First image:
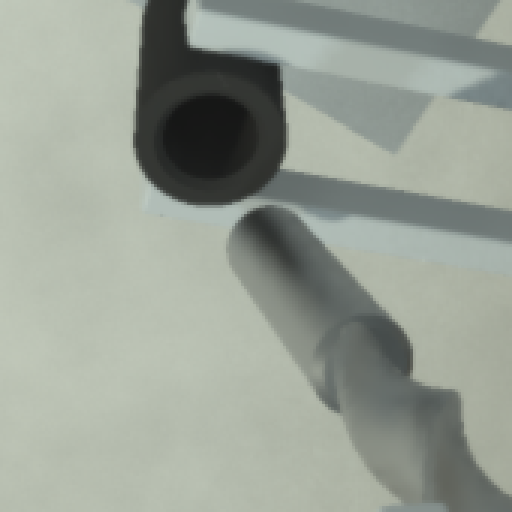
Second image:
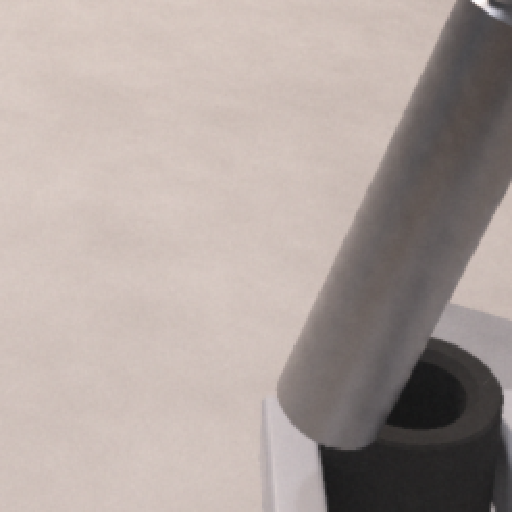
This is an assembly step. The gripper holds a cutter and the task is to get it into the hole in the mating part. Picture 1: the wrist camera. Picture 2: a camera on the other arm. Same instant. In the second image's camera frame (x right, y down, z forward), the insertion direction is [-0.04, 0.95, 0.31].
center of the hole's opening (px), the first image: (210, 141)
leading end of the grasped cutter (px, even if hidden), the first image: (266, 244)
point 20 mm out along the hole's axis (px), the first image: (212, 213)
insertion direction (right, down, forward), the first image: [-0.10, -0.39, 0.91]
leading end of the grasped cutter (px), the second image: (325, 413)
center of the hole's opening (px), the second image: (410, 384)
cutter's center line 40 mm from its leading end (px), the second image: (472, 115)
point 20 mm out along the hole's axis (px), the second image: (422, 241)
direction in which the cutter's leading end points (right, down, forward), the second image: [-0.36, 0.86, 0.36]
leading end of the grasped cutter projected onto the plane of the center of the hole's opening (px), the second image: (323, 451)
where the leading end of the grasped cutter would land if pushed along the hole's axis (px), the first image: (265, 225)

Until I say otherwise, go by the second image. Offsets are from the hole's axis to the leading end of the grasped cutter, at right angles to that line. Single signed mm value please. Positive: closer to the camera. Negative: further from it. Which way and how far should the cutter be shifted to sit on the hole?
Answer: -14

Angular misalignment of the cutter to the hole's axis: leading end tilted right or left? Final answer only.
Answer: left

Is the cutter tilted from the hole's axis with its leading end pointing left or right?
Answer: left

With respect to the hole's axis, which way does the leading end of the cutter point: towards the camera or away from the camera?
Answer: away

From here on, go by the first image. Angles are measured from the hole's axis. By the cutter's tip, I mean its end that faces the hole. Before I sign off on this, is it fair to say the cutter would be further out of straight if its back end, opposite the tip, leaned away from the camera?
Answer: No

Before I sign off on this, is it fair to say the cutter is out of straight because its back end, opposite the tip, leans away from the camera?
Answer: No

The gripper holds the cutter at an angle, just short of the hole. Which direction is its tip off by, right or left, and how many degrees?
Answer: Left, 11 degrees

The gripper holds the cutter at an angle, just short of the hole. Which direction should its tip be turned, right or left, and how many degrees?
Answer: Right, 11 degrees
